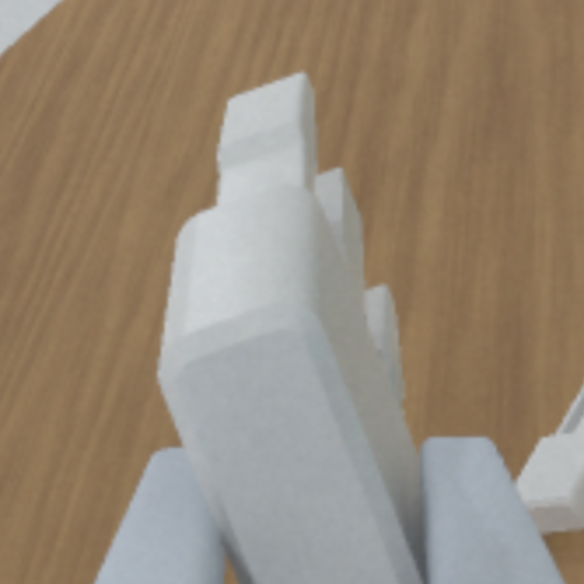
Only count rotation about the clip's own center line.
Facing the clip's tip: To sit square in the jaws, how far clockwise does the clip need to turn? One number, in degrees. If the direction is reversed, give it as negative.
-19
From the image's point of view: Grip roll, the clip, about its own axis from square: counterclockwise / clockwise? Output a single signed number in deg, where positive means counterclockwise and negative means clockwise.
+19
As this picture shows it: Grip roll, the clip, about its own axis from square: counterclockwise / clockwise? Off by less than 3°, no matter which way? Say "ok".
Counterclockwise
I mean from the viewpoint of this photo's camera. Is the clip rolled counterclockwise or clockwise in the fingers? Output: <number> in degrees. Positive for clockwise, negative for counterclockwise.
-19
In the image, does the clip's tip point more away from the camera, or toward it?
Away
